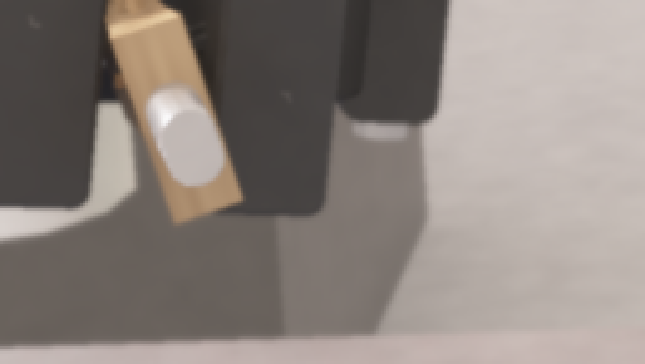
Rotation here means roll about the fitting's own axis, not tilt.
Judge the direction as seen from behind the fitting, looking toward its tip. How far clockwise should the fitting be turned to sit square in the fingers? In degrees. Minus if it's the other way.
-23.1
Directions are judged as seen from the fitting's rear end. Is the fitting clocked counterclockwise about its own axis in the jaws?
no
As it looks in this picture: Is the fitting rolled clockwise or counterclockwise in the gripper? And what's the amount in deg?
counterclockwise, 23.1°
